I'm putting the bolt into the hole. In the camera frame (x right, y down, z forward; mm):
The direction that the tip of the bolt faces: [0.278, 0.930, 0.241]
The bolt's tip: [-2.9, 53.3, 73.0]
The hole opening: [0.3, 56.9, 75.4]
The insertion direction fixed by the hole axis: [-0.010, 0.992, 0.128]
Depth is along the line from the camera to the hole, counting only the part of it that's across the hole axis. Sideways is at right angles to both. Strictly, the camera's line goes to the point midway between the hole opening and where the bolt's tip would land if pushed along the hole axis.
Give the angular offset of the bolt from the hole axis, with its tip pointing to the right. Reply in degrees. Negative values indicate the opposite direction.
17
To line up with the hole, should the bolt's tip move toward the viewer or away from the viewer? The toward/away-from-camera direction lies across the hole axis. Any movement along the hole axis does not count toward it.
Away
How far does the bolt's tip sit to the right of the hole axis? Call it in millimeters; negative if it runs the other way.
-3.2
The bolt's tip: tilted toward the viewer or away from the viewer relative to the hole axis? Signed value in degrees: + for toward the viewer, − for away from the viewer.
-7
